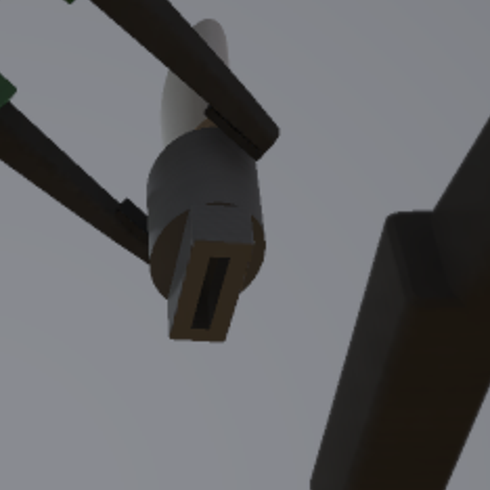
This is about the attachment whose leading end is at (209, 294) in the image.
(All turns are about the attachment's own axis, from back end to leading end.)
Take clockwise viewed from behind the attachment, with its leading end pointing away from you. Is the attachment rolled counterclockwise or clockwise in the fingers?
clockwise

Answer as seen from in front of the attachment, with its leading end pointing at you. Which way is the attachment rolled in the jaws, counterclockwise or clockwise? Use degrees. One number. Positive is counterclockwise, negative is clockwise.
27

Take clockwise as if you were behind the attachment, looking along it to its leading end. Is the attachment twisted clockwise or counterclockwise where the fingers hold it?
clockwise

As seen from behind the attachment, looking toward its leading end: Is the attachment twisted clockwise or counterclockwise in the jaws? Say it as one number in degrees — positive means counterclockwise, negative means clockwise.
-27
